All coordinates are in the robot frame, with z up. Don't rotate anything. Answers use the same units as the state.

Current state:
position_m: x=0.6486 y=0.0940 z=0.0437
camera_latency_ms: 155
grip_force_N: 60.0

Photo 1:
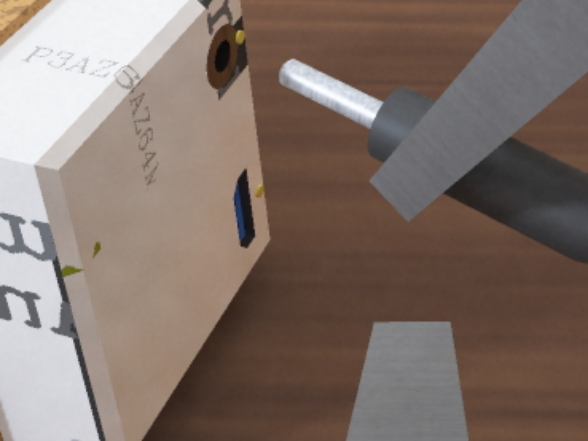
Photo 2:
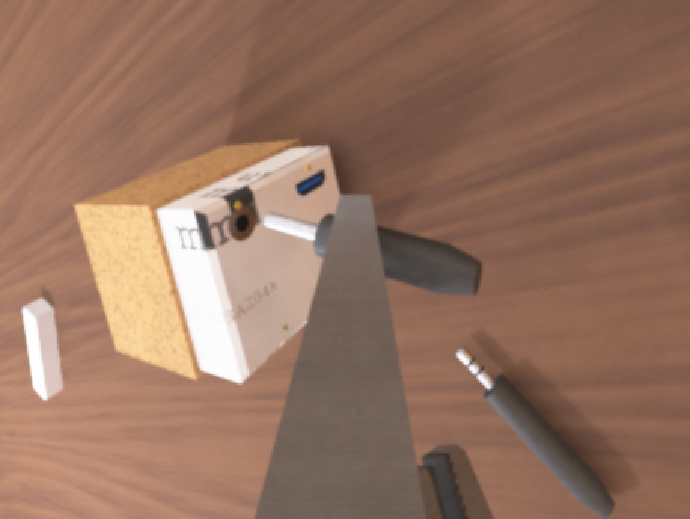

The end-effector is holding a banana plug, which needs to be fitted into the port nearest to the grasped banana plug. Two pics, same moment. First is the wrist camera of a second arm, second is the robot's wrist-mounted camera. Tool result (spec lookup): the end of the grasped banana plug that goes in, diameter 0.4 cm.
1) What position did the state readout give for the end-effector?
x=0.6486 y=0.0940 z=0.0437
